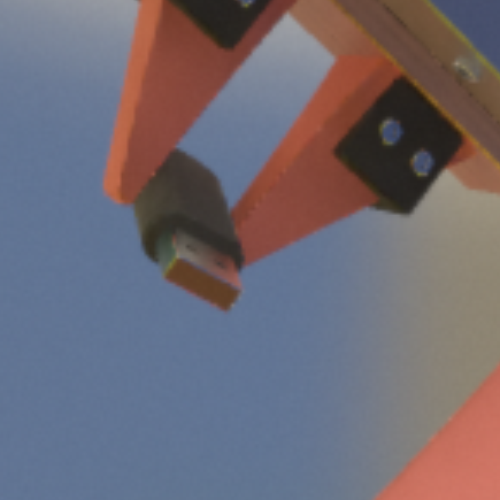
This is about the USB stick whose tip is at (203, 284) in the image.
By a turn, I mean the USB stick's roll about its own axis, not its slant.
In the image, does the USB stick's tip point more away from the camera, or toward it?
toward

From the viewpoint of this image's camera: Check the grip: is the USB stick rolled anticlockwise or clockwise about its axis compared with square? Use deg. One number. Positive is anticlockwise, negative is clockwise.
12
